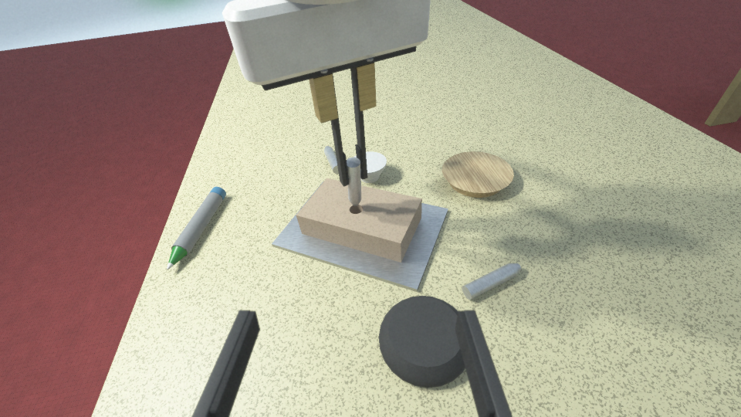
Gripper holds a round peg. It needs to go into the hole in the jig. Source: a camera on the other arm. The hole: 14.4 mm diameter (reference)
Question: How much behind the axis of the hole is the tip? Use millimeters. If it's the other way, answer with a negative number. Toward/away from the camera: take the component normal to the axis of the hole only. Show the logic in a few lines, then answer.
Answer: Tip at [355, 203], hole at [356, 209]
Gap along the axis ≈ 6.4 mm
Pushed straight in, it lands at [356, 207]
Its miss has a component of 1.3 px away from the viewer
Scale that way ≈ 0.65 px/mm
Offset = 1.3 / 0.65 = 2.0 mm
Final answer: 2.0
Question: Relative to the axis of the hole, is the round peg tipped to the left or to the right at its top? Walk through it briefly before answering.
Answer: Tip at [355, 203]
50 mm back along its center line: [353, 168]
If it were straight, that would be at [349, 163]
The difference has a component of 3.1 px to the right
At about 1.09 px/mm, that's 3.1 / 1.09 = 2.8 mm
Its top leans asin(2.8 / 50) = 3° that way, so its tip points to the left
Final answer: right
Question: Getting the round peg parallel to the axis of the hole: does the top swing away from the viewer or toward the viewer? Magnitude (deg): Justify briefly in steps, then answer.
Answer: Tip at [355, 203]
50 mm back along its center line: [353, 168]
If it were straight, that would be at [349, 163]
The difference has a component of 5.5 px toward the viewer
At about 0.63 px/mm, that's 5.5 / 0.63 = 8.7 mm
Its top leans asin(8.7 / 50) = 10° that way, so its tip points away from the viewer
Final answer: away, 10°
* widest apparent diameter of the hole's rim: 14 px
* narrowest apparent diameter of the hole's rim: 9 px
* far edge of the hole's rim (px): [355, 204]
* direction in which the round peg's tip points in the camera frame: [0.00, 0.61, 0.79]
